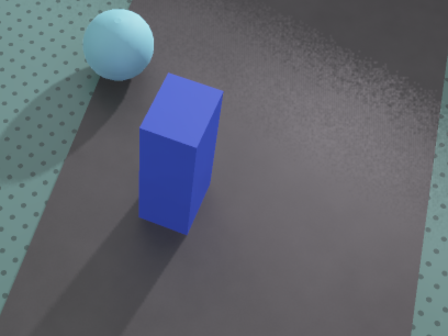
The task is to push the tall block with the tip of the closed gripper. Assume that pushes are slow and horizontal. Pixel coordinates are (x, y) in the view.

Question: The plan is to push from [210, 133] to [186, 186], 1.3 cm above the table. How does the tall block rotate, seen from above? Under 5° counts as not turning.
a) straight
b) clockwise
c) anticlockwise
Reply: b
